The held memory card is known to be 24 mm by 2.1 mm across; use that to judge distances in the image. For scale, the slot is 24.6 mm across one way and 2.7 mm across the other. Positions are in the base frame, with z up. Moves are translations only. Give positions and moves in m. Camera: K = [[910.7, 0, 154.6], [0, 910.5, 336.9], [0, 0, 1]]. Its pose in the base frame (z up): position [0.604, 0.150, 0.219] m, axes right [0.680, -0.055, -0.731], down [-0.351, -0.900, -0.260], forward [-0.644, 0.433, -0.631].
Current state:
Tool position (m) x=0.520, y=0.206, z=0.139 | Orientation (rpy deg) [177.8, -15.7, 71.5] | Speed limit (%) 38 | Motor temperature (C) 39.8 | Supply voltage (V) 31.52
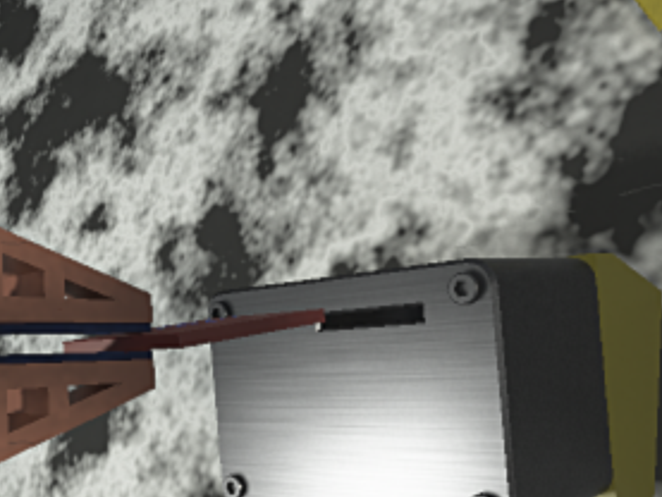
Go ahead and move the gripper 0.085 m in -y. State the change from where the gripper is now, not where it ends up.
x=0.000, y=-0.085, z=0.000
